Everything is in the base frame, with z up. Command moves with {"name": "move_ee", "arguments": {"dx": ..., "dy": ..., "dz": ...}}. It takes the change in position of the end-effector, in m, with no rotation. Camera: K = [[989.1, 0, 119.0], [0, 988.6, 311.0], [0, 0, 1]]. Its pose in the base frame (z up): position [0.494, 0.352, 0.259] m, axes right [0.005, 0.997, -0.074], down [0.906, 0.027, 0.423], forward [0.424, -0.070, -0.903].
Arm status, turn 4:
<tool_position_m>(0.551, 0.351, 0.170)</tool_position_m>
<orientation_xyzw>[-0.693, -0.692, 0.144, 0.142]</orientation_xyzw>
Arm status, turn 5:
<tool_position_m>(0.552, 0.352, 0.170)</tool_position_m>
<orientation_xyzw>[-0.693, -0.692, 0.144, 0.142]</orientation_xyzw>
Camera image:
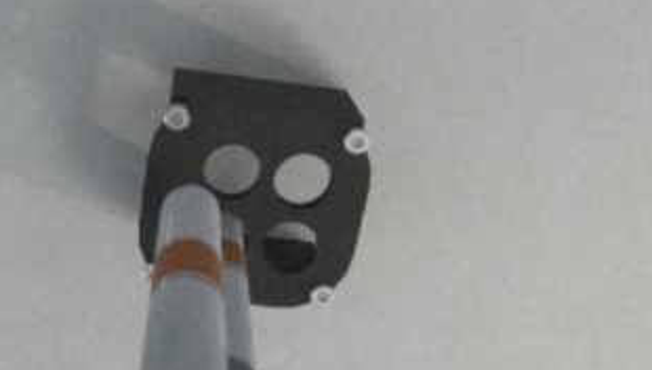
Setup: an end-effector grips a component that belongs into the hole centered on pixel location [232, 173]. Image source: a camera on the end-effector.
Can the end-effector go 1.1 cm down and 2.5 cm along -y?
{"name": "move_ee", "arguments": {"dx": 0.000, "dy": -0.025, "dz": -0.011}}

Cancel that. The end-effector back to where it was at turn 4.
{"name": "move_ee", "arguments": {"dx": -0.001, "dy": -0.001, "dz": 0.000}}
